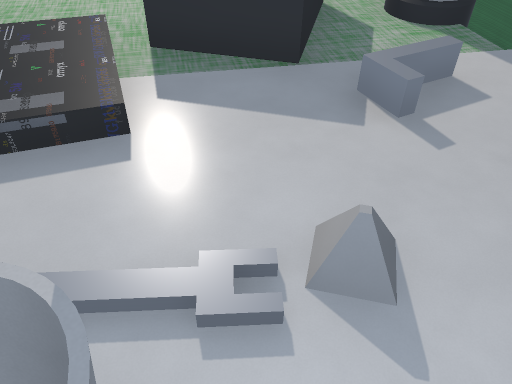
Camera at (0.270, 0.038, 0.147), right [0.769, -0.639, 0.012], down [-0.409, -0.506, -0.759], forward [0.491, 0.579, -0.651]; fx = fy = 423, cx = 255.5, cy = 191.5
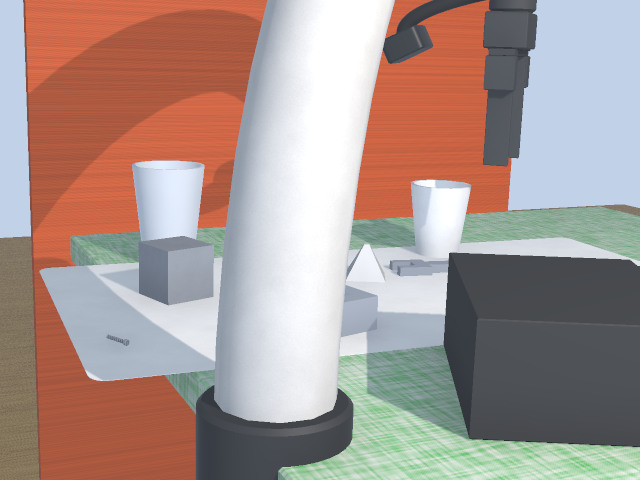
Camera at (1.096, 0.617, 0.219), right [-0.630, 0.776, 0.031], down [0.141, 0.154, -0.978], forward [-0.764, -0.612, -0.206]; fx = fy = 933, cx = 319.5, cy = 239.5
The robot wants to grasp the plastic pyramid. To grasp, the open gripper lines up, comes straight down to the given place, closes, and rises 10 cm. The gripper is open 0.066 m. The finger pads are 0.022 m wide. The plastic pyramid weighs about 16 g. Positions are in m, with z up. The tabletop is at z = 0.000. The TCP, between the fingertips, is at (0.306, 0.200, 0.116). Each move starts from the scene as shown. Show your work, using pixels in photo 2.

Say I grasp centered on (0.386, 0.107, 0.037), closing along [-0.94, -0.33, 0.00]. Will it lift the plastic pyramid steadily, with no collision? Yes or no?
Open fingertips: (357, 247) and (377, 234)
Their height above the table: 0.037 m
Way in: clear.
Between the pads: nothing. They close 0.004 m short of it.
Answer: No

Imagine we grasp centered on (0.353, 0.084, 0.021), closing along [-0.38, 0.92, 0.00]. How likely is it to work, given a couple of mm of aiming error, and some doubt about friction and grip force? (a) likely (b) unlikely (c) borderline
Open fingertips: (336, 244) and (400, 250)
Their height above the table: 0.021 m
Way in: clear.
Between the pads: nothing. They close 0.016 m to the side of it.
Answer: b

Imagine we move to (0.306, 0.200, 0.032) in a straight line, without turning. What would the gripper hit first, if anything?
Path of the gripper's tip: (501, 161) to (495, 247)
Height above the table: 0.116 m to 0.032 m
Nothing is in the way.
Answer: Nothing

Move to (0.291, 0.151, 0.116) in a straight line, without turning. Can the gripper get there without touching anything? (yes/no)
Path of the gripper's tip: (501, 161) to (464, 155)
Height above the table: 0.116 m to 0.116 m
Nothing is in the way.
Answer: yes
